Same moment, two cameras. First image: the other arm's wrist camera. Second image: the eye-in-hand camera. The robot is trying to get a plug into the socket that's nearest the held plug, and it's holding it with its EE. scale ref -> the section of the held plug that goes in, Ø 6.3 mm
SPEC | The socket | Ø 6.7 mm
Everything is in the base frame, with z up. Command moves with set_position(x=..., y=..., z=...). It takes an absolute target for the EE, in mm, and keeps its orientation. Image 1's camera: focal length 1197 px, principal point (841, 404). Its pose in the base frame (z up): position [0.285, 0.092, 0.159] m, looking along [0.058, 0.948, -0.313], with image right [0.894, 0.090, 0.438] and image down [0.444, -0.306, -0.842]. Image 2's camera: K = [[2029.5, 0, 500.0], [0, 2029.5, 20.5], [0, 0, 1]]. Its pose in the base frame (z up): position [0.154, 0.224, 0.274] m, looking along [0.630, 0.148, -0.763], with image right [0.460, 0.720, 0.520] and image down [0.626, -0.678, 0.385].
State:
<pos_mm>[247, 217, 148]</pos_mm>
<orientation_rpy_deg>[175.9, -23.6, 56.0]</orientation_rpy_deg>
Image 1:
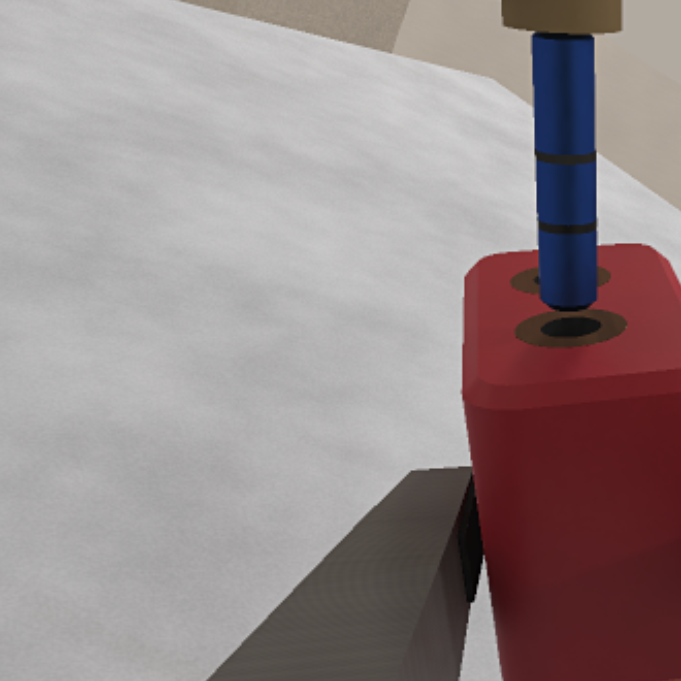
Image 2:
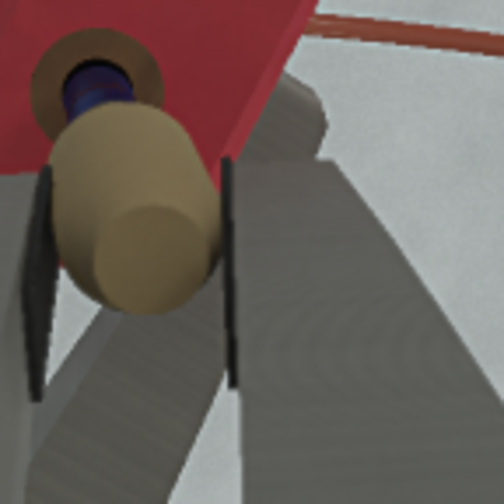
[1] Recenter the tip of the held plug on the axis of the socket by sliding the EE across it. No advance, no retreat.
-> set_position(x=247, y=217, z=148)

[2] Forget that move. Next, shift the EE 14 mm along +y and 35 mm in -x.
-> set_position(x=212, y=231, z=148)
